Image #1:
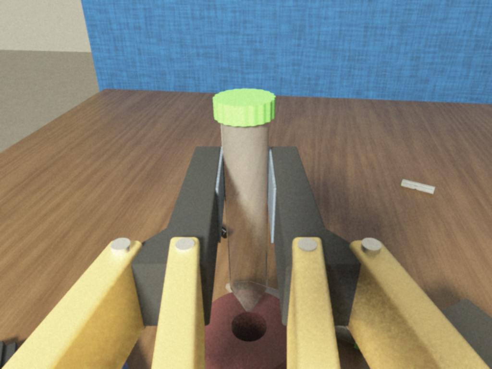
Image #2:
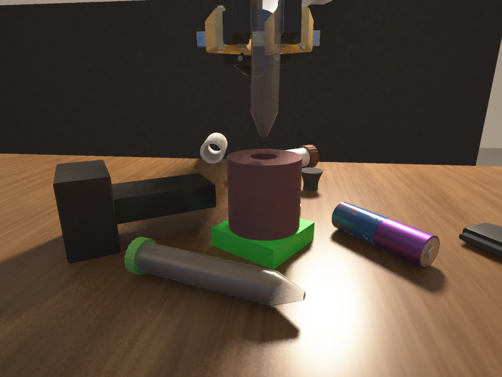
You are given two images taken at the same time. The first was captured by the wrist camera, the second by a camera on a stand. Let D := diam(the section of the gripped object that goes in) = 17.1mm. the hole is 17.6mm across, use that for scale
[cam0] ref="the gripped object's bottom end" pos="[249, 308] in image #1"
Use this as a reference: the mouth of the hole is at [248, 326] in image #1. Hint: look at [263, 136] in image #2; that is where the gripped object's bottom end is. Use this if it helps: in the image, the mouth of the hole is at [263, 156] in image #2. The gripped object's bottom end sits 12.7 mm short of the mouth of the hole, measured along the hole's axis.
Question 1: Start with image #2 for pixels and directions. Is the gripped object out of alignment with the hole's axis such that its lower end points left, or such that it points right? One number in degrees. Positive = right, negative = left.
-1
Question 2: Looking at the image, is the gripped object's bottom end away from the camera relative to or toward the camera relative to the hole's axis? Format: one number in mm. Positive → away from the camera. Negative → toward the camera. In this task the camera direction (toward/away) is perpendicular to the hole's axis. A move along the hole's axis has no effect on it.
0.0
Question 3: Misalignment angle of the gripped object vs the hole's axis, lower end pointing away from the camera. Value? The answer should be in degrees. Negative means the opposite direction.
1
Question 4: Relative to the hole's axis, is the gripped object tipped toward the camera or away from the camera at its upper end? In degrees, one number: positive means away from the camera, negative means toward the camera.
-1
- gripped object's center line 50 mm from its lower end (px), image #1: [247, 220]
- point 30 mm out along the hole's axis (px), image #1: [248, 281]
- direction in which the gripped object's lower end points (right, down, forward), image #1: [0.02, 0.87, 0.49]
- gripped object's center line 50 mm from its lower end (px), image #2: [265, 51]
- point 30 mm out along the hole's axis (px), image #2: [264, 108]
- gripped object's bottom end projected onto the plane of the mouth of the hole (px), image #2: [263, 156]
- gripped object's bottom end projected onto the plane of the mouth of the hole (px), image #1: [249, 326]
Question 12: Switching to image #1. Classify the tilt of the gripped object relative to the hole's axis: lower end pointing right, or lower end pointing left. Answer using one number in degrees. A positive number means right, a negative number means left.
1
